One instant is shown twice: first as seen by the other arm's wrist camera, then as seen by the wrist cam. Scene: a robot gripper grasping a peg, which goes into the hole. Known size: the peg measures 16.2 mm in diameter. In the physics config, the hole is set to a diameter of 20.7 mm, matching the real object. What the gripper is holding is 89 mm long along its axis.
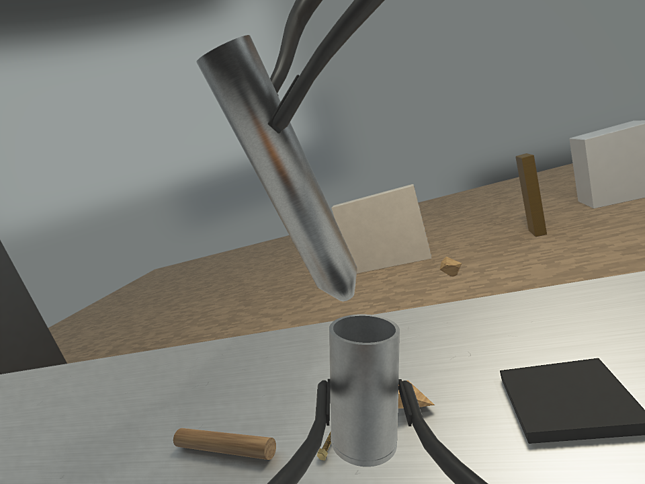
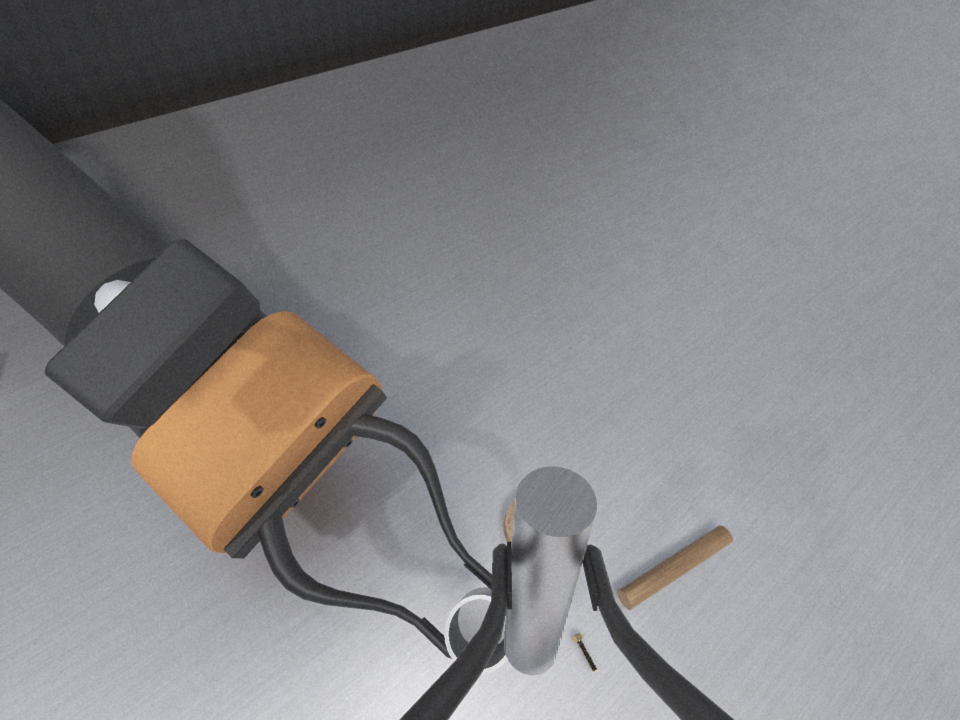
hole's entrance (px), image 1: x=364, y=328
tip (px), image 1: x=346, y=295
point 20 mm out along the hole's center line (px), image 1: x=364, y=270
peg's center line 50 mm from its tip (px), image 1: x=286, y=176
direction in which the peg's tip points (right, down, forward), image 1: [0.40, 0.82, 0.41]
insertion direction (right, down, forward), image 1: [0.02, 0.98, 0.19]
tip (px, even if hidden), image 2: x=528, y=656
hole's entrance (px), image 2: x=479, y=633
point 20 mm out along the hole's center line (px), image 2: x=477, y=643
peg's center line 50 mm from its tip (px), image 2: x=541, y=585
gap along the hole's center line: 0.0058 m
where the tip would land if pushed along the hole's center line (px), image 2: x=527, y=653
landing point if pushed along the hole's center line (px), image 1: x=346, y=310

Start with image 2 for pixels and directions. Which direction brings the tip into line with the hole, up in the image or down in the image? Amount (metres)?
up, 0.0057 m

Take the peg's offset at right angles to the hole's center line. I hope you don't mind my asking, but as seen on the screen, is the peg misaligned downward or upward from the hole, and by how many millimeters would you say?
Downward, 5.7 mm

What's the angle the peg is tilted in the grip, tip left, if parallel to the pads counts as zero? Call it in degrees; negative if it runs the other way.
2

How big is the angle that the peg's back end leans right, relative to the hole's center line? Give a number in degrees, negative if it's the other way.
2

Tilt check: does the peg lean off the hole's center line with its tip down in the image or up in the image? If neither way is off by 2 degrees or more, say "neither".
down

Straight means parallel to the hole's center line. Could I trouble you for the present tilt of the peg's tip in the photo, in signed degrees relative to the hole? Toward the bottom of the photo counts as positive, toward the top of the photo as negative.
+27°

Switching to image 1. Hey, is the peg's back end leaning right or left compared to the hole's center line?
left

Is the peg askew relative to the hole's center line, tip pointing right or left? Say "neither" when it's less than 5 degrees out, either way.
right
